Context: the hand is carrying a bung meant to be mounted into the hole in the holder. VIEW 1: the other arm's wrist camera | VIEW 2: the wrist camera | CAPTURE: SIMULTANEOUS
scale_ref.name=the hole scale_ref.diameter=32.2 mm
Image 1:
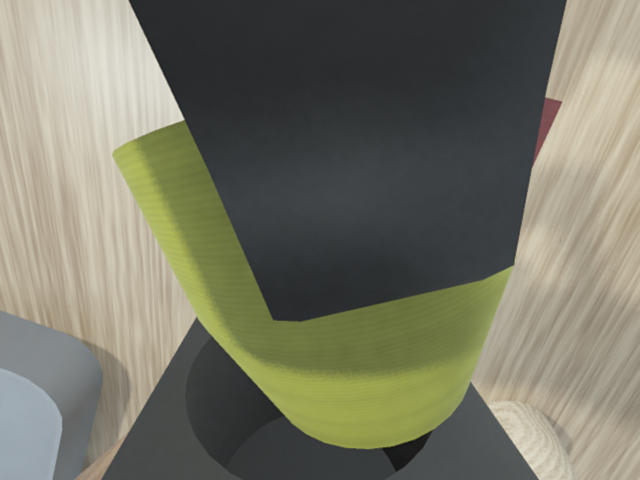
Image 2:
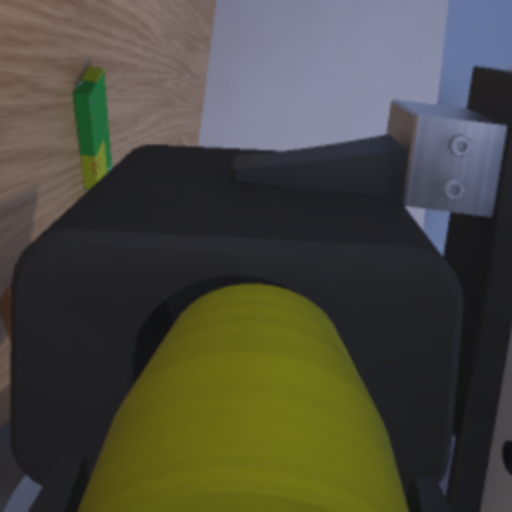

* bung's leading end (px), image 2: (254, 354)
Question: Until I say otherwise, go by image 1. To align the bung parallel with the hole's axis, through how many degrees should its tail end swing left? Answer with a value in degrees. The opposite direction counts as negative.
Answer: -14.2
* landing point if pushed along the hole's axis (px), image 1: (362, 372)
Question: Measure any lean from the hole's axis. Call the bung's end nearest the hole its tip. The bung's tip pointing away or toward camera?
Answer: away
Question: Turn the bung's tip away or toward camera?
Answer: toward
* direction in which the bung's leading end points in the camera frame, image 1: [0.23, 0.92, 0.32]
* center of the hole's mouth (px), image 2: (236, 381)
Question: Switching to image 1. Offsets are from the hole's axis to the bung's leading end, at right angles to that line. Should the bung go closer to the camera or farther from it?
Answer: Farther
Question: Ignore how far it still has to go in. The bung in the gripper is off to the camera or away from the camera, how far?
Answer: To the camera, 1.3 mm.
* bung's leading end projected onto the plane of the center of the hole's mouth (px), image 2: (255, 341)
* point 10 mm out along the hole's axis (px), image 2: (232, 434)
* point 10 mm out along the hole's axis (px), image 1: (314, 295)
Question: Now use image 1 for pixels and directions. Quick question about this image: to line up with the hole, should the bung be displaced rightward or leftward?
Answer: It should be displaced leftward.
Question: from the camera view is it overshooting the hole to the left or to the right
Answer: to the right
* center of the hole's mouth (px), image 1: (313, 360)
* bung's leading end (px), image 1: (364, 352)
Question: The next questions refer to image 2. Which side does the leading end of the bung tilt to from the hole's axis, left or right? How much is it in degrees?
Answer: 0.5° right
